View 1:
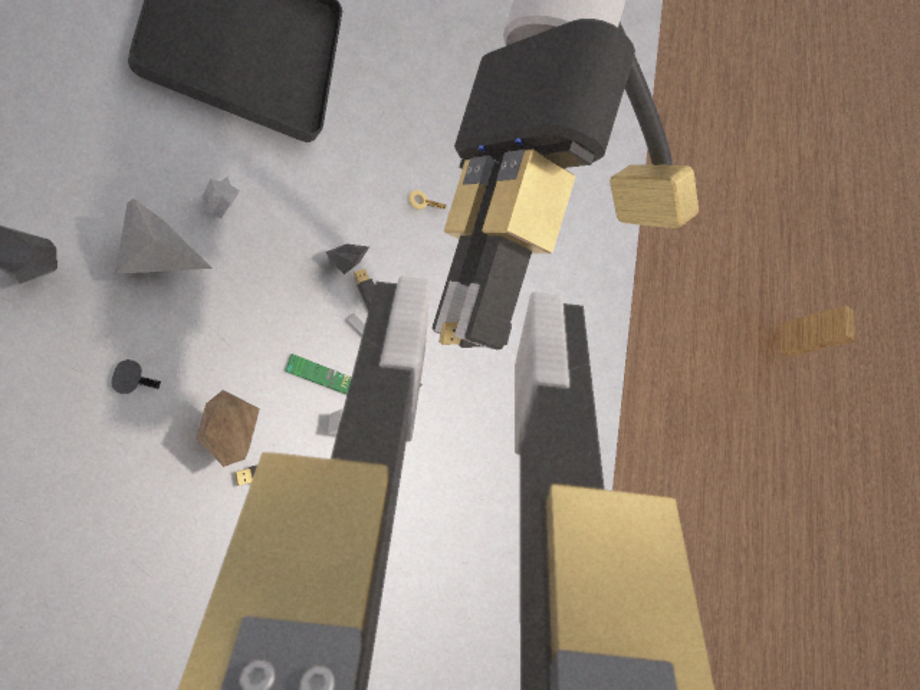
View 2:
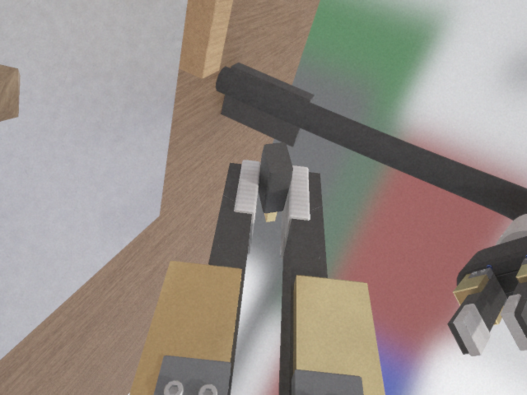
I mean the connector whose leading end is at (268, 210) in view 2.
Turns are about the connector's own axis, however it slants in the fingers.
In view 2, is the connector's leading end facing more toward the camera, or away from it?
Away
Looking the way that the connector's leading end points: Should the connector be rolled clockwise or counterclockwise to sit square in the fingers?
Clockwise
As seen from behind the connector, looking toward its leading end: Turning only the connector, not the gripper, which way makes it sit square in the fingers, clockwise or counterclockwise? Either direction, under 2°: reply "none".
Clockwise
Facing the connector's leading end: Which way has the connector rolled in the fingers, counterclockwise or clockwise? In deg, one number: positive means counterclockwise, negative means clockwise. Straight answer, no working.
-16
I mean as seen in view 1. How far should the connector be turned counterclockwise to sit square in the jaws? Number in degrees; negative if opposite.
16
